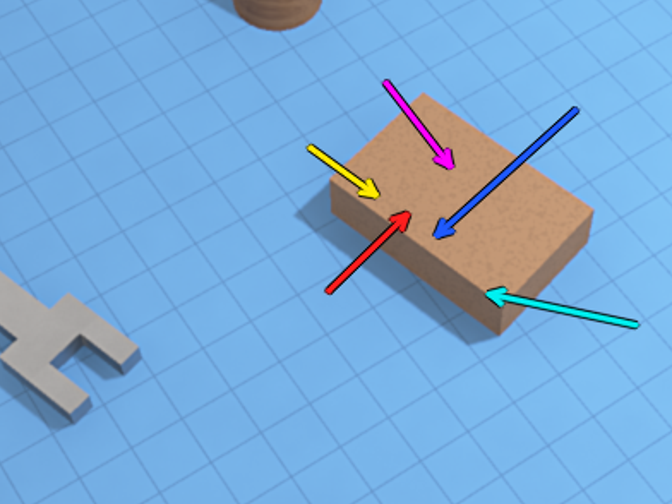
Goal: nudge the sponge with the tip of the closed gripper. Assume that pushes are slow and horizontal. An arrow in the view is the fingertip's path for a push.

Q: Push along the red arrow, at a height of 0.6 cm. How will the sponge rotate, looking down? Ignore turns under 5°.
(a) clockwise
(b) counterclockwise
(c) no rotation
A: a
